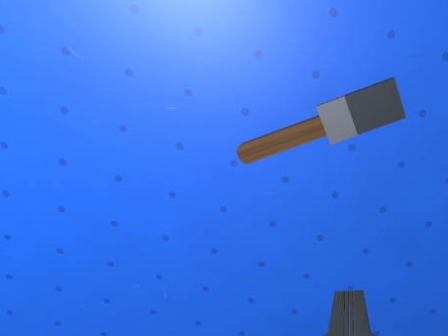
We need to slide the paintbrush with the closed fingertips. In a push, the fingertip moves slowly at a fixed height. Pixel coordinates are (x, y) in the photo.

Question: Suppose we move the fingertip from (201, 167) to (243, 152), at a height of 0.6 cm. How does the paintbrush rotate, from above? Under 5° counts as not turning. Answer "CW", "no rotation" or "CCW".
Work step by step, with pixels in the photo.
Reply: In the photo, it goes mostly right.
The center of mass is at (327, 123).
The push's line passes through the center of mass.
Pushing right, through the center of mass, slides it with almost no turn.
Answer: no rotation
